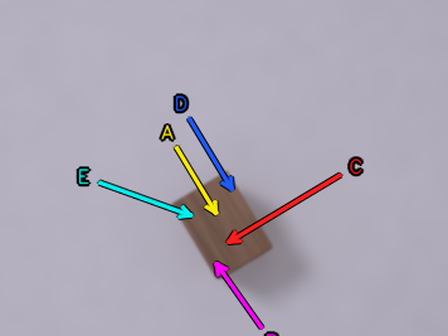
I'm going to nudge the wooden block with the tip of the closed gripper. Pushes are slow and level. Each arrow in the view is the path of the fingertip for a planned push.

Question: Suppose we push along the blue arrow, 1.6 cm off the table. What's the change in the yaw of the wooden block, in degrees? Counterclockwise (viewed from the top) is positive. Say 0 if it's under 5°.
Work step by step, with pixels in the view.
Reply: The push goes from (189, 119) to (231, 188).
In the view, it goes mostly down.
The center of mass is at (224, 228).
The push's line passes right of the center of mass.
Pushing down, right of the center of mass, turns it clockwise.
Answer: -28
